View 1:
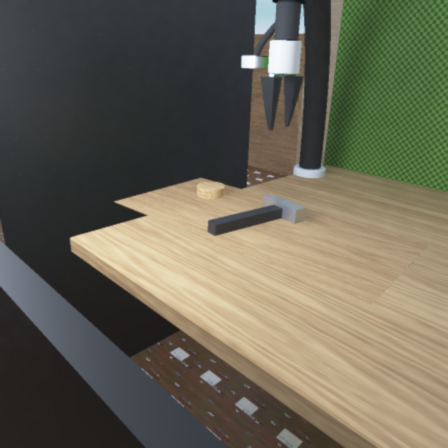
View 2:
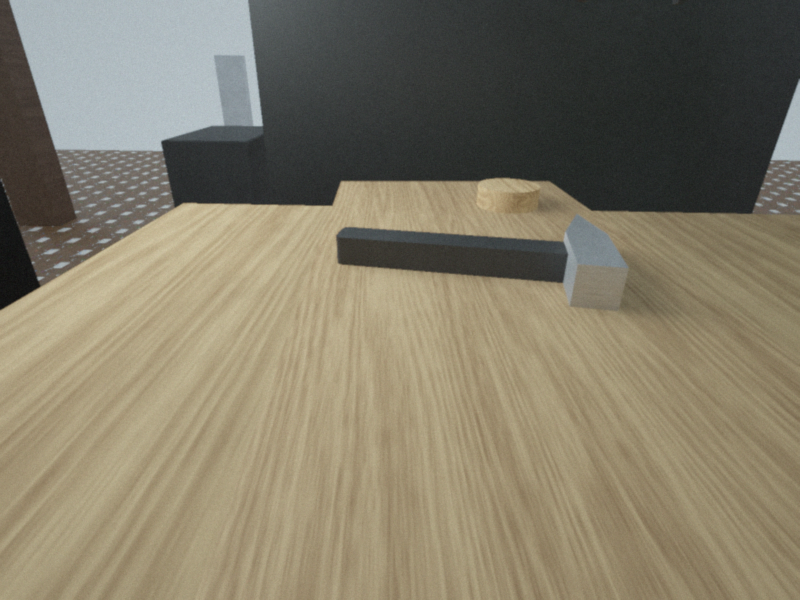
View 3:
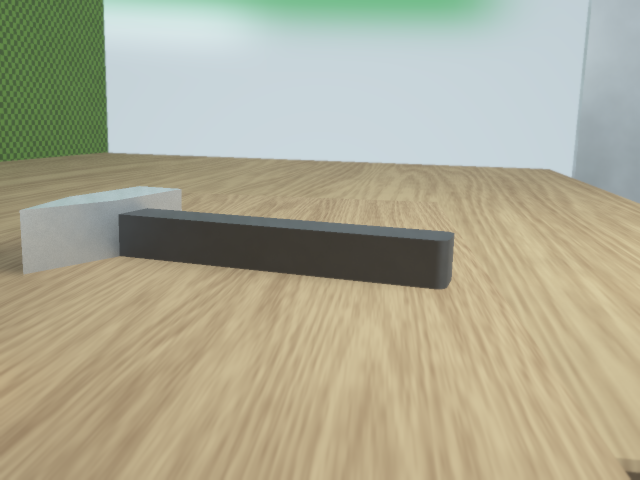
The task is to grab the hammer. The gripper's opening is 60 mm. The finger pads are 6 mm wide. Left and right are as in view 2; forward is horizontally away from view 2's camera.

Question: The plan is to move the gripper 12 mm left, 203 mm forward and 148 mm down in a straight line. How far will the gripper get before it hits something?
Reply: All the way
